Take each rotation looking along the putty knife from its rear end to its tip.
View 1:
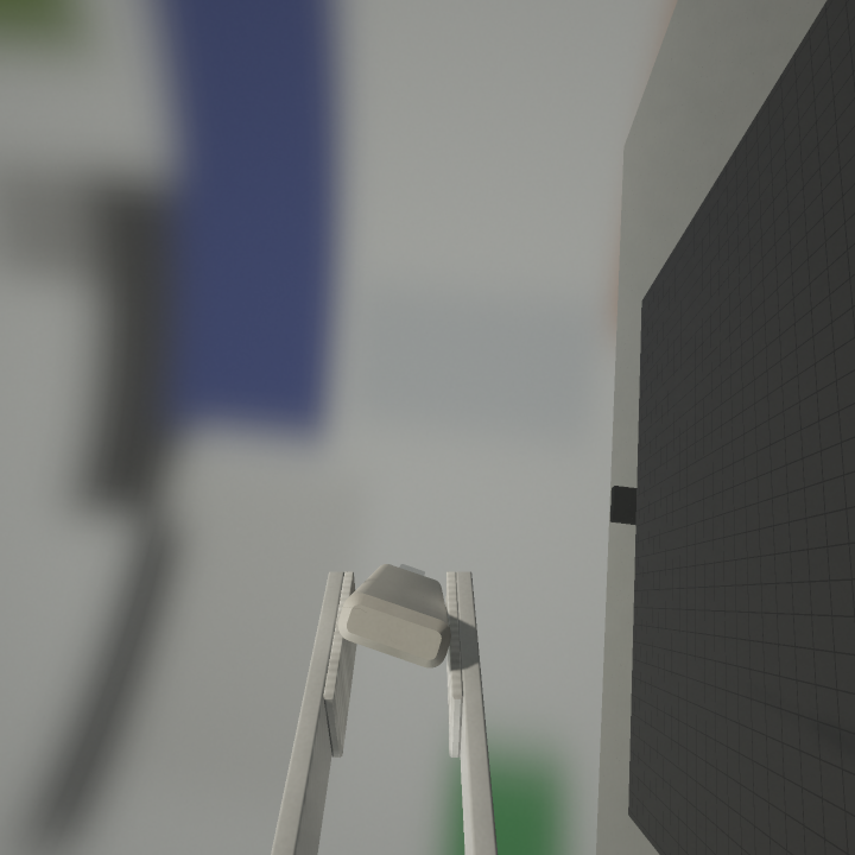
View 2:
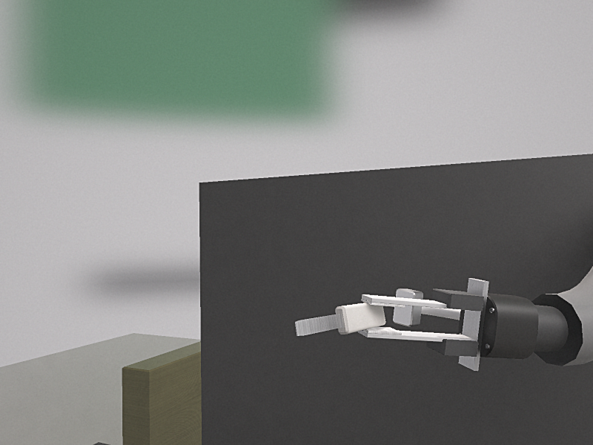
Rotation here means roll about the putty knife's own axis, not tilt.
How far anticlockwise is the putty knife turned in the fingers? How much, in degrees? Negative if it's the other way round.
-18.3
